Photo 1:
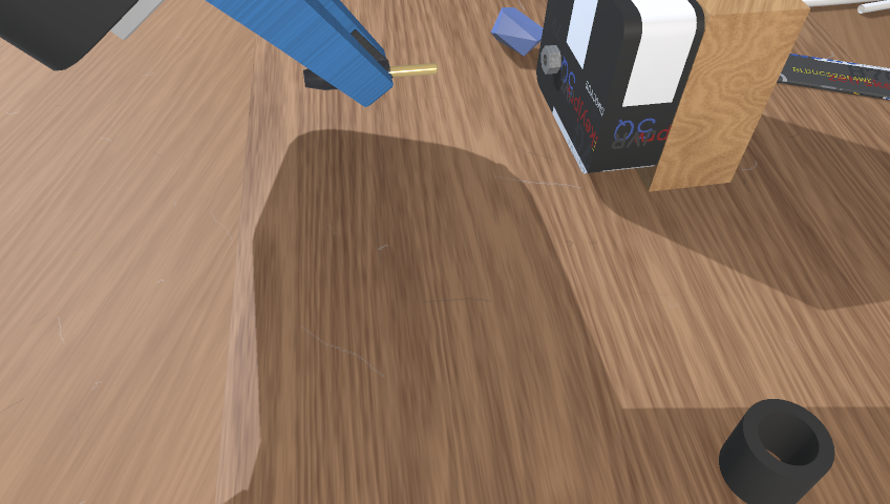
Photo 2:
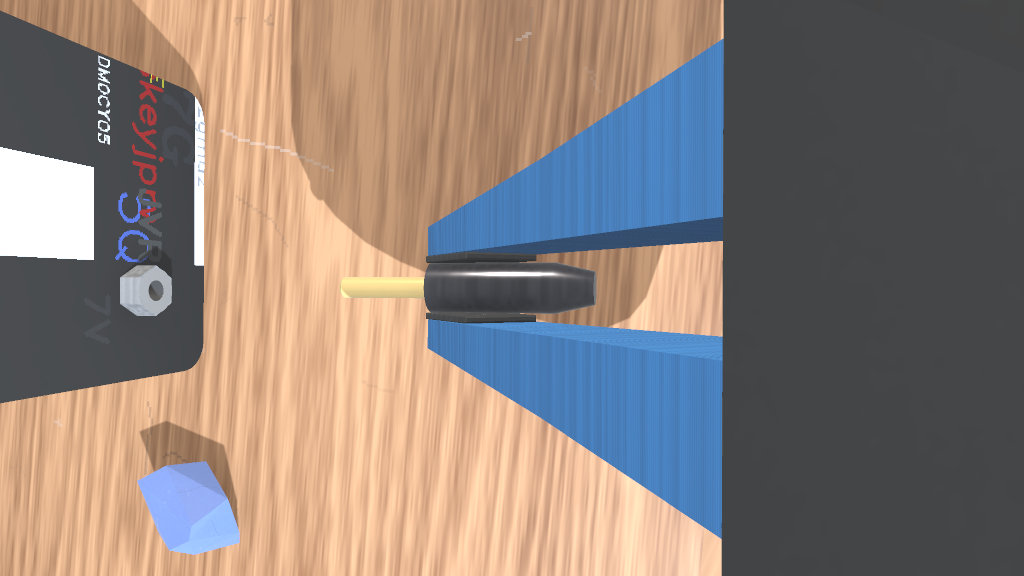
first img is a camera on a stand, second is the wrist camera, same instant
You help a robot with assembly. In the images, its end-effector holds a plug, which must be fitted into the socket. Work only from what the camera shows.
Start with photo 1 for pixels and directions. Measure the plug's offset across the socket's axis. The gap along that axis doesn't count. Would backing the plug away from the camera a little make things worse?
No
